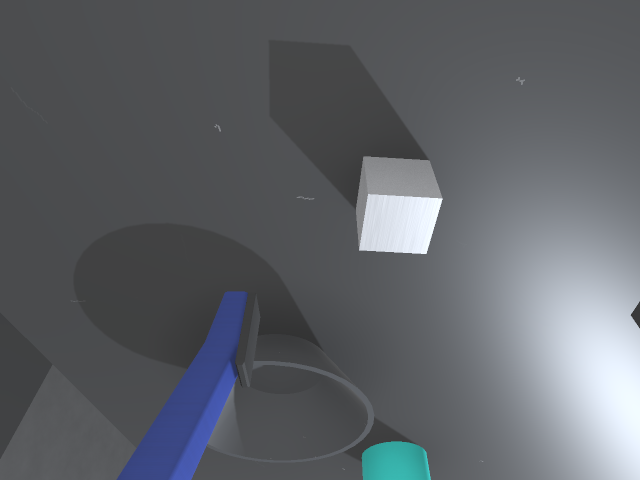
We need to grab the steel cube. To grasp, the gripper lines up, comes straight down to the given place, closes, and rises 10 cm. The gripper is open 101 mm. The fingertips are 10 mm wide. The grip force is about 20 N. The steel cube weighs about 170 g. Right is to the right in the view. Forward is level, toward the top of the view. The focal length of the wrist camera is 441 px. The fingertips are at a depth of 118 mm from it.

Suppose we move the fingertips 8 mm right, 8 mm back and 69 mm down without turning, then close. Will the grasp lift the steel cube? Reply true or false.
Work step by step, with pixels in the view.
Open fingertips: (300, 187) and (555, 184)
Their height above the table: 16 mm
Way in: clear.
The fingers overlap it by 12 mm from their tips.
Width at the pads: 29 mm
Once gripped, the pads press on it about 5° from head-on.
Weight: about 170 g
Center of mass: (394, 204), 11 mm horizontally from the middle of where it's gripped
The pads can hold that.
Answer: true
